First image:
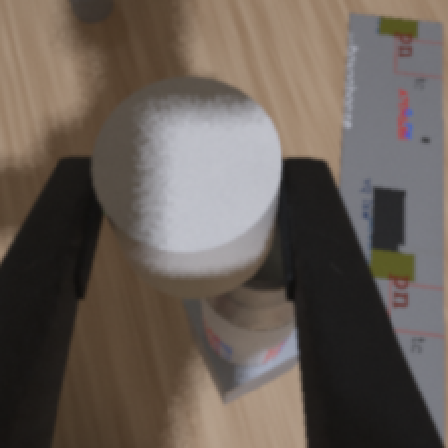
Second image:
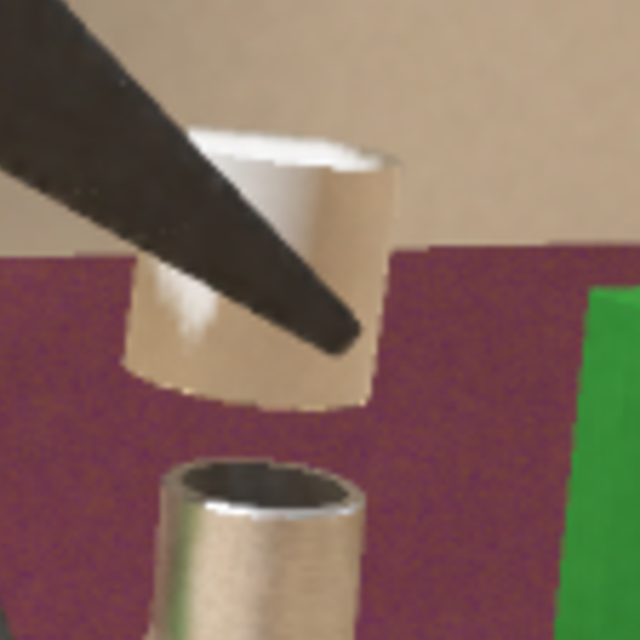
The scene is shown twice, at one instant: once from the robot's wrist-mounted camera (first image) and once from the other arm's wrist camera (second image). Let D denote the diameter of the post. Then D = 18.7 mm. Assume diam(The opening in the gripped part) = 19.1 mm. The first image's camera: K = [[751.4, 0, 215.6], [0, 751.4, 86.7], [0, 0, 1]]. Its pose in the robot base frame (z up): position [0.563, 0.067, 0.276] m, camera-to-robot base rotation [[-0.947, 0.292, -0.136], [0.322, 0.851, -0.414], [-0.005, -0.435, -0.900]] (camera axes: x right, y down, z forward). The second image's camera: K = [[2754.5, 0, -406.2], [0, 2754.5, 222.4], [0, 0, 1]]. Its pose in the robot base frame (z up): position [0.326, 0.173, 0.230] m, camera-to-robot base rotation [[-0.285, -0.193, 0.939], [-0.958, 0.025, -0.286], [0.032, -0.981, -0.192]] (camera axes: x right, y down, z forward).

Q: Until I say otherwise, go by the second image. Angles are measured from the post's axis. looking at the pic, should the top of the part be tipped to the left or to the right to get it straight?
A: left
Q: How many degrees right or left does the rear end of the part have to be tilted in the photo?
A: 3° left.
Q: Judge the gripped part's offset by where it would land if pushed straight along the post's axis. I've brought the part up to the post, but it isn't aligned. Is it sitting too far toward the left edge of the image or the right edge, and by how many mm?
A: The left edge, 2.5 mm
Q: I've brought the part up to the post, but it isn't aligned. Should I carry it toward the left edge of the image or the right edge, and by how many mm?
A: The right edge, 2.5 mm
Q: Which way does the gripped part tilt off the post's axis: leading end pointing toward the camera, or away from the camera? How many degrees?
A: Toward, 2 degrees
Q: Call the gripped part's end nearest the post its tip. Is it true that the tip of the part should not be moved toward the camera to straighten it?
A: Yes
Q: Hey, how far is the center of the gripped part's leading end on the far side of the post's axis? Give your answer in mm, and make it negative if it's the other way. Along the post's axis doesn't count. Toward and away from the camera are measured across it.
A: 10.7
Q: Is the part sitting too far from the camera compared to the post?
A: Yes
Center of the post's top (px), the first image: (266, 232)
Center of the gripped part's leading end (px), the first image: (195, 220)
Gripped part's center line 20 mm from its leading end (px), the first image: (188, 168)
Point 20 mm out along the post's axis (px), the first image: (274, 193)
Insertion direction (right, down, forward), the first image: [0.01, 0.44, 0.90]
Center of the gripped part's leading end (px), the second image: (244, 380)
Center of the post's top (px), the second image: (263, 485)
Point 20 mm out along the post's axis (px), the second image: (280, 277)
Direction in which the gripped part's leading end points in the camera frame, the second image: [-0.09, 0.98, 0.17]
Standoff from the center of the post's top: 7.4 mm
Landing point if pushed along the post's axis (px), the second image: (239, 453)
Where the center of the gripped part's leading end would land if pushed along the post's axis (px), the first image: (197, 233)
